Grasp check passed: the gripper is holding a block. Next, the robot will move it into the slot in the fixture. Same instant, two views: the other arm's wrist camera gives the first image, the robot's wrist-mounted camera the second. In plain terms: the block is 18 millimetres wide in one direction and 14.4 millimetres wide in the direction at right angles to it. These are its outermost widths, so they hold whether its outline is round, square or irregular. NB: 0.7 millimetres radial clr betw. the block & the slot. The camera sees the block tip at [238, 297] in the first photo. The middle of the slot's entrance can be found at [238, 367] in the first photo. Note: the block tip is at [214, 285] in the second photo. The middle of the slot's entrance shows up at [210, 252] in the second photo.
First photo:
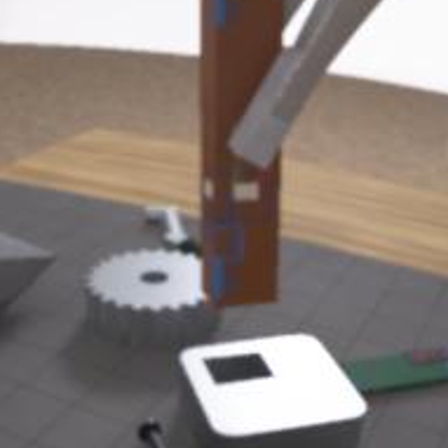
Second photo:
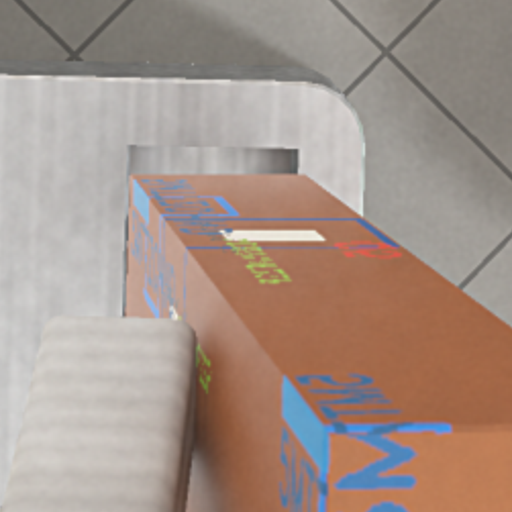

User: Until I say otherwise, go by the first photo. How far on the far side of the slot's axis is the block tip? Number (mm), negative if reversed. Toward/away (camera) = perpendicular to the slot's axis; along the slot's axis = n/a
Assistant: -0.4
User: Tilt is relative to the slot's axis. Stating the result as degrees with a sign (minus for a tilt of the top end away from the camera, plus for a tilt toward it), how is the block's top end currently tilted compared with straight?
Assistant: -6.4°
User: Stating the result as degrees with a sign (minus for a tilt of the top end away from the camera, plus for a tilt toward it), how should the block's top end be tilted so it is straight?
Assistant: +6.4°
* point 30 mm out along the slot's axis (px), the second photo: [214, 317]
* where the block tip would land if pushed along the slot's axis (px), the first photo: [234, 368]
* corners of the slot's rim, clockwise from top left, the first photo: [200, 357], [260, 350], [277, 377], [214, 386]
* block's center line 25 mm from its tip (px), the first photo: [239, 211]
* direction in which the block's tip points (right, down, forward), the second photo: [-0.19, 0.02, 0.98]
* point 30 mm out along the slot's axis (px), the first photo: [244, 277]
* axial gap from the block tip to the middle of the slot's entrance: 23.8 mm
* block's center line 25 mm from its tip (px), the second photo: [262, 348]
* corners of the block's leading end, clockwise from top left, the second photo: [129, 173], [305, 174], [298, 395], [122, 398]
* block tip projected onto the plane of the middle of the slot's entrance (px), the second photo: [210, 237]
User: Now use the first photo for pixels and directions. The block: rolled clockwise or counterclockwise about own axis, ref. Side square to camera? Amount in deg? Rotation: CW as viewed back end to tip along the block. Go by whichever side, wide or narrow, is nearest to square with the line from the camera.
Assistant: 18.4 degrees counterclockwise
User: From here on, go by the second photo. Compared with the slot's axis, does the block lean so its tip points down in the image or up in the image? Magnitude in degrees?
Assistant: 0.2 degrees down
